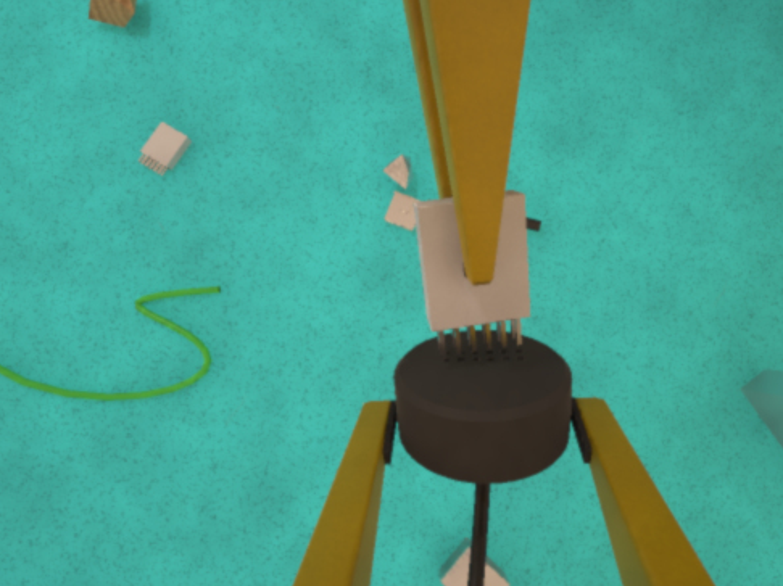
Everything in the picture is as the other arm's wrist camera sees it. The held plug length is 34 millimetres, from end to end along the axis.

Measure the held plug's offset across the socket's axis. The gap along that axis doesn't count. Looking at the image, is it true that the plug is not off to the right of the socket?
Yes
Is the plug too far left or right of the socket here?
left
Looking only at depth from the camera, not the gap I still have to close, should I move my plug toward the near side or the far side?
Toward the far side.
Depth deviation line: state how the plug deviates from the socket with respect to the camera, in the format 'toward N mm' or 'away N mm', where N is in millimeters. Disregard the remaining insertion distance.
toward 4 mm
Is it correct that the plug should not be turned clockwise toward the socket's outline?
No
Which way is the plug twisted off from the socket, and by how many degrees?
Counterclockwise, 11°
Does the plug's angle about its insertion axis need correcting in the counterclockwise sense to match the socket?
No.
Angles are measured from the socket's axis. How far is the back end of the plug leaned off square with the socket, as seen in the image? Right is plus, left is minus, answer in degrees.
-3°
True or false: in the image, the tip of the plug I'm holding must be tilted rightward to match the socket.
False
